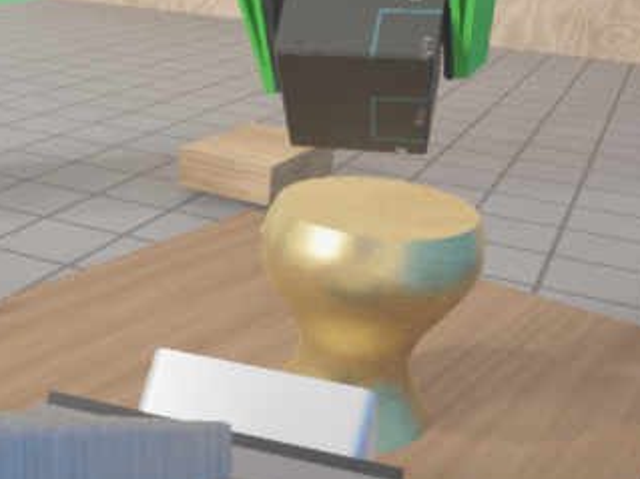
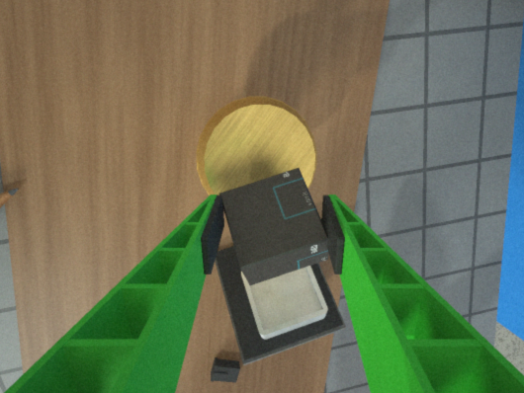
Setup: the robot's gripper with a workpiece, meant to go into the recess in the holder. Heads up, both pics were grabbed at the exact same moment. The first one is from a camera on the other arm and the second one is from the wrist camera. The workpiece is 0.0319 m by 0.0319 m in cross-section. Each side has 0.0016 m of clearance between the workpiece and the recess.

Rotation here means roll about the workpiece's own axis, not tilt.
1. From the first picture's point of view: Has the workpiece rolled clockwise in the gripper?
Yes
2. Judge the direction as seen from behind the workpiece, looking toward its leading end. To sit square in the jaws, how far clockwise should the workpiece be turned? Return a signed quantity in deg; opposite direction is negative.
+18
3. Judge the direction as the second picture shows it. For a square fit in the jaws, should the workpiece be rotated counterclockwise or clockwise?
Clockwise
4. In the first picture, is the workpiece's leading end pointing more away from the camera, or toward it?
Toward
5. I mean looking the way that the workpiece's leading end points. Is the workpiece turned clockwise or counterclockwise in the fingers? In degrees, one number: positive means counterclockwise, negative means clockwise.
+18
